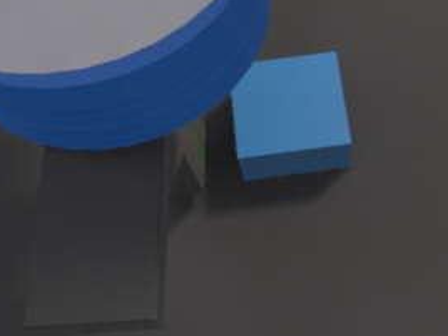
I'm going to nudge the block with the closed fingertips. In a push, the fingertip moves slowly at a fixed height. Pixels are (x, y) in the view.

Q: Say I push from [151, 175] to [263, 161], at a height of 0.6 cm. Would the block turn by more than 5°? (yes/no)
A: yes
